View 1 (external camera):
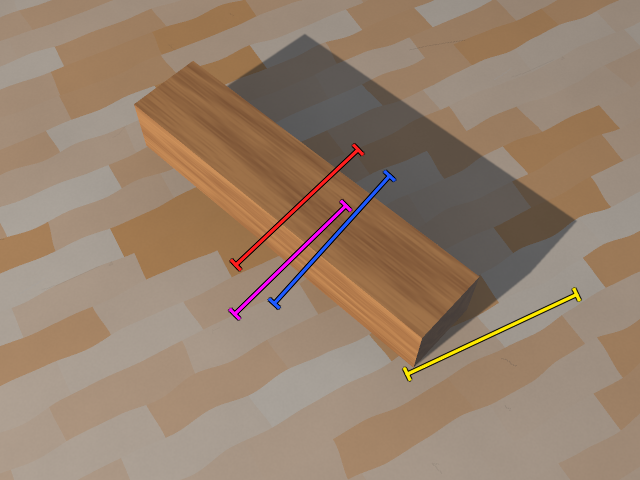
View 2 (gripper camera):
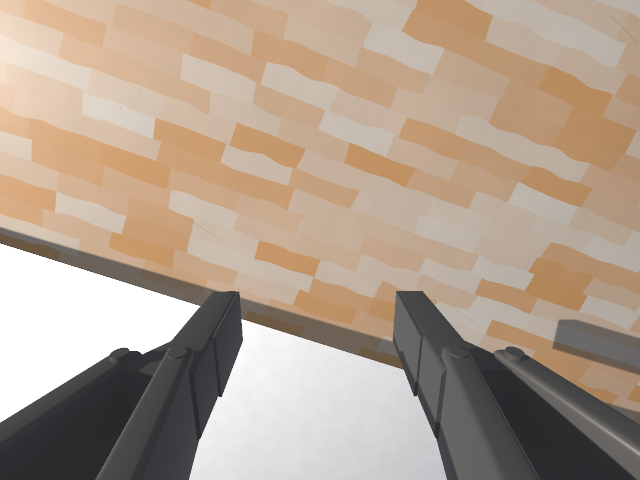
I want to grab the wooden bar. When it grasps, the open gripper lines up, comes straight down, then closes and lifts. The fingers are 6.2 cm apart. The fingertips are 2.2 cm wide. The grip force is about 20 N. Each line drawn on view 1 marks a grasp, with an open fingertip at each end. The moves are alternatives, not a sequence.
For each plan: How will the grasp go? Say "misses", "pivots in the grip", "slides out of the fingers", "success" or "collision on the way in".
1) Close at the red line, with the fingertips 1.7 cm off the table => success
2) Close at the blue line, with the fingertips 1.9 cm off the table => success
